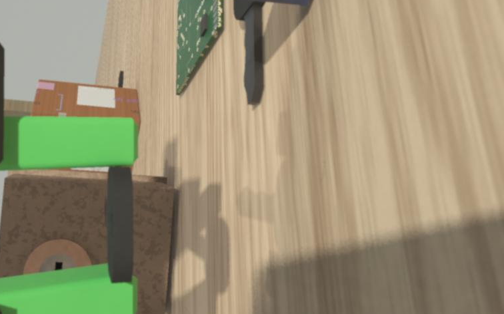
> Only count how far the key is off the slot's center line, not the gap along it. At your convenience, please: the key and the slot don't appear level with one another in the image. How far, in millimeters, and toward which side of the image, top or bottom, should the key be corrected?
Toward the bottom, 30 mm
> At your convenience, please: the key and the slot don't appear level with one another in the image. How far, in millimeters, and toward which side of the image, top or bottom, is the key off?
Toward the top, 30 mm
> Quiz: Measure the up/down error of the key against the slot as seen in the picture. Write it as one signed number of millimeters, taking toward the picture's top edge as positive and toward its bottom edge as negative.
+30 mm
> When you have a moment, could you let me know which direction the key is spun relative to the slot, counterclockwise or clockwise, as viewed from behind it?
Counterclockwise
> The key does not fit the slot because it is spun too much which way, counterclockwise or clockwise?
counterclockwise
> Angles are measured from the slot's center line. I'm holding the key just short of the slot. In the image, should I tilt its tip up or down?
Up
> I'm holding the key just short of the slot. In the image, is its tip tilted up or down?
Down
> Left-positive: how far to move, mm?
13 mm
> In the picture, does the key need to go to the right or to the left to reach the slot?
It needs to go to the left.
